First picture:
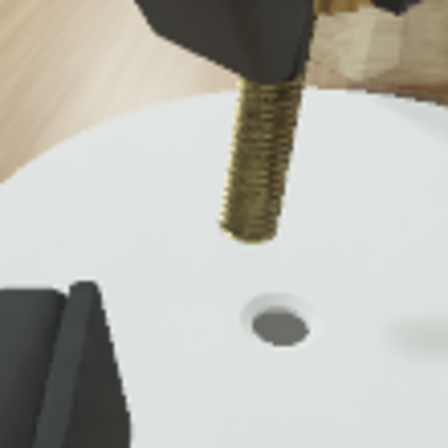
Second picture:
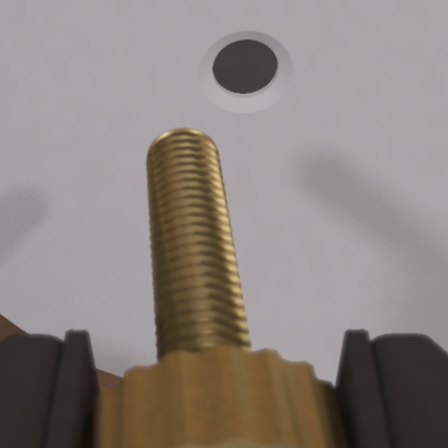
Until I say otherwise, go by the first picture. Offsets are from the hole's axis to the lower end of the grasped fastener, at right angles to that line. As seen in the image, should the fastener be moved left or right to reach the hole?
Right

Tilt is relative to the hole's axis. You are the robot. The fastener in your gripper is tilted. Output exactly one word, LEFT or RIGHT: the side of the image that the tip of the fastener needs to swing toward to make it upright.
RIGHT

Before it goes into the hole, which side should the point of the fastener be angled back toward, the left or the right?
It should be angled back toward the right.

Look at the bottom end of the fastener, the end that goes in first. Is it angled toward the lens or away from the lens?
toward

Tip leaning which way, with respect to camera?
Toward the camera.

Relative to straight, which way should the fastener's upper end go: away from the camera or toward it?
Its upper end should go toward the camera.

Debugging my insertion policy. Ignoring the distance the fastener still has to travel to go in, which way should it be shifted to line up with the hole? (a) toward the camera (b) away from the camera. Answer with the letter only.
b

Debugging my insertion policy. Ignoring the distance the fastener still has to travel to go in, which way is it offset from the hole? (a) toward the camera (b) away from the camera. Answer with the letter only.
a

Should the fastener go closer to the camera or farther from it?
Farther
